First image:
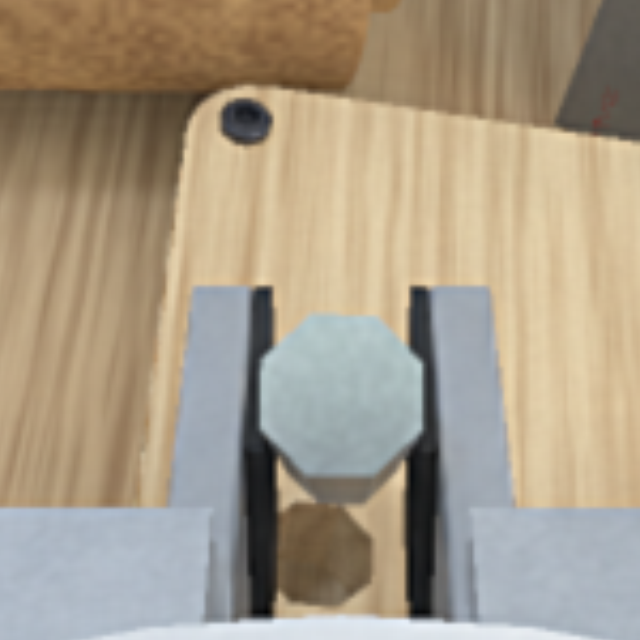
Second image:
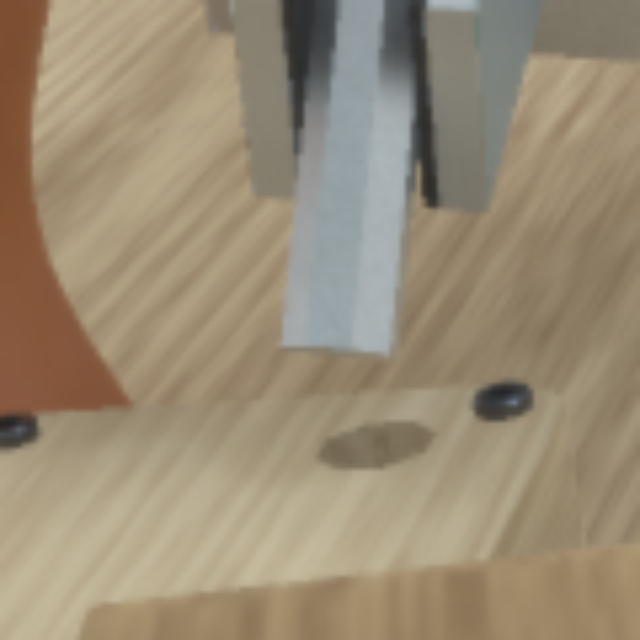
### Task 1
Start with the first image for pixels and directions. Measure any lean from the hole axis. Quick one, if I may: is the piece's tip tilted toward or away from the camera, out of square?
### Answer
Away
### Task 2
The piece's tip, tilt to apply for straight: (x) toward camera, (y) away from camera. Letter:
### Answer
x
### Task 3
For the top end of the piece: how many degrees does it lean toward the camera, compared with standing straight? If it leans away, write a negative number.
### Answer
+29°
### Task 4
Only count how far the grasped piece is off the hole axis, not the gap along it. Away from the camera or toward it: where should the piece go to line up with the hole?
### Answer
Toward it
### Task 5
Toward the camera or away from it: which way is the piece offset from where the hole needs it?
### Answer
Away
